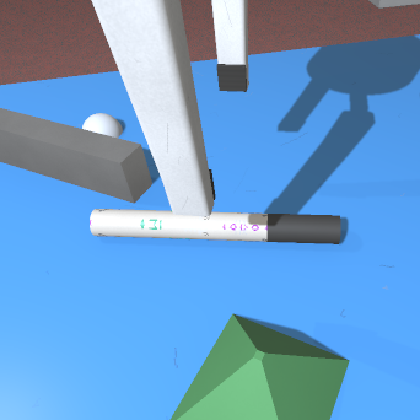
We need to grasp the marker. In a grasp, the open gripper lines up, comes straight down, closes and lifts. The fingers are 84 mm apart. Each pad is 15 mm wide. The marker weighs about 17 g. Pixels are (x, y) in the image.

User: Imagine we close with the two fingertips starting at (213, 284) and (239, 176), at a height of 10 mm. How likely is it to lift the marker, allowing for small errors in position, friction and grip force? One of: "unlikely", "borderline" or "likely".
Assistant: borderline
